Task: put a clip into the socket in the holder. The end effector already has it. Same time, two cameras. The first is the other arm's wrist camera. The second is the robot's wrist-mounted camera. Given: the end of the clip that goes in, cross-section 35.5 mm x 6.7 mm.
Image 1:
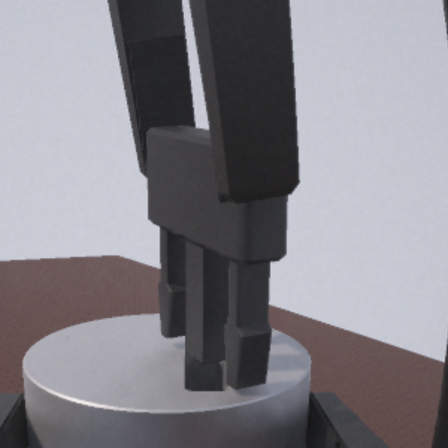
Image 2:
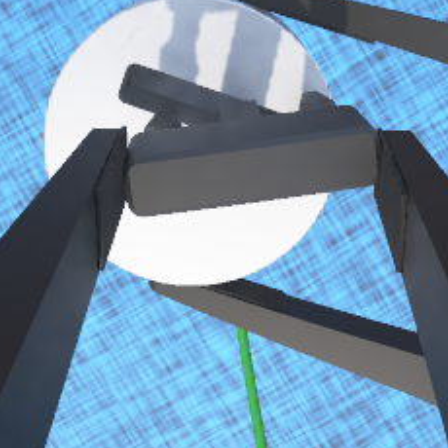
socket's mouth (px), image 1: [205, 356]
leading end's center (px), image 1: [209, 356]
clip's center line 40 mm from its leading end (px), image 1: [210, 149]
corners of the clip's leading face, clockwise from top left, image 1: [159, 333], [188, 328], [267, 383], [235, 390]
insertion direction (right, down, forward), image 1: [0.01, 0.97, 0.26]
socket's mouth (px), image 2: [212, 111]
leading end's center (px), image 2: [238, 118]
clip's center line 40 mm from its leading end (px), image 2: [252, 169]
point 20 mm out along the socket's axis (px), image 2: [210, 131]
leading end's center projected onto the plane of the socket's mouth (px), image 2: [238, 116]
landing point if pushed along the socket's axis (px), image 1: [209, 365]
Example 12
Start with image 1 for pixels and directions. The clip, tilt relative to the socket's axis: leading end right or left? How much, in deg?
0 degrees
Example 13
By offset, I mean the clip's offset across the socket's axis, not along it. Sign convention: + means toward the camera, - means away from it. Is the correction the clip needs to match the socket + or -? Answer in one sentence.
The correction is -.
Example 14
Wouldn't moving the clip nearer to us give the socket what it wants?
No
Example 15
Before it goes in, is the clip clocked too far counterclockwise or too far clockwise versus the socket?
counterclockwise
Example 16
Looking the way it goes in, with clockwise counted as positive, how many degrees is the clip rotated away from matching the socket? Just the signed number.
-26
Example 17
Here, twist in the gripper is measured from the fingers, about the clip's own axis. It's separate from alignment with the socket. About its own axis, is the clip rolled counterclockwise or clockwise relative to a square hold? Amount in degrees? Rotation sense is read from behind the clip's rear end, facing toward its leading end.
counterclockwise, 8 degrees
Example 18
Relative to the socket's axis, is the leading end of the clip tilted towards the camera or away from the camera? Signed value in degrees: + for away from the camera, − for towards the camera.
3
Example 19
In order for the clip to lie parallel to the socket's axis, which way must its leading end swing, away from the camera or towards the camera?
towards
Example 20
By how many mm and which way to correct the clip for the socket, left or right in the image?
0.8 mm left
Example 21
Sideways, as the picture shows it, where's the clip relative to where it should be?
Too far right
